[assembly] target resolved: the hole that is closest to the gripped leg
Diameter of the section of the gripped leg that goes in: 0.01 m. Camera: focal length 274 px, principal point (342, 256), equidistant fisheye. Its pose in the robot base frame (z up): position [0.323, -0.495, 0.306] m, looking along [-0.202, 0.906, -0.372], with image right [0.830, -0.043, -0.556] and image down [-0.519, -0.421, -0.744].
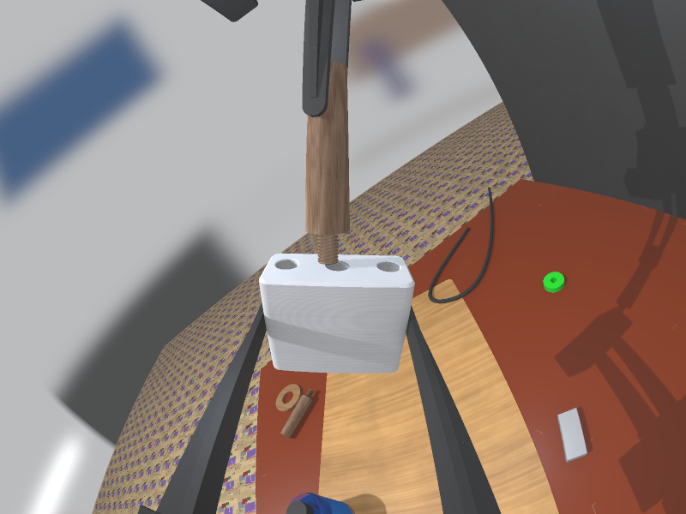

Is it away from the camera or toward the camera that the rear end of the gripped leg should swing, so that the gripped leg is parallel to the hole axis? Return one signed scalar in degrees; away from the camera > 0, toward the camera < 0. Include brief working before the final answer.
If it were straight, the gripped leg would be seen about 64° from end-on
It's seen about 73° from end-on
Its rear end leans 73 - 64 = 9° away from the camera, so its tip points toward the camera
So: -9
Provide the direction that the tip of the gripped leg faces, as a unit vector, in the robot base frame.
[-0.56, -0.16, -0.81]
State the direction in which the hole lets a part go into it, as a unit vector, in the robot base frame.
[-0.57, 0.00, -0.82]
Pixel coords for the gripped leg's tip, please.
(328, 261)
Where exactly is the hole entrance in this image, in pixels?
(337, 265)
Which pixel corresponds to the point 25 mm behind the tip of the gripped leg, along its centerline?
(327, 208)
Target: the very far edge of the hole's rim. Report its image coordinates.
(337, 259)
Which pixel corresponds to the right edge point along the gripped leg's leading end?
(338, 261)
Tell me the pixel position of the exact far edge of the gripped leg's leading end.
(328, 258)
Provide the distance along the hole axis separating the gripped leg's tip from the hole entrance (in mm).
1.5 mm
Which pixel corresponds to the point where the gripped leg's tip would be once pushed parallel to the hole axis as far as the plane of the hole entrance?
(328, 264)
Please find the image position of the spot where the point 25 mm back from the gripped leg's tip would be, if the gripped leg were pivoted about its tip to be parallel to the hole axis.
(328, 210)
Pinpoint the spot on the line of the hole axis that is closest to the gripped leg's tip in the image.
(337, 262)
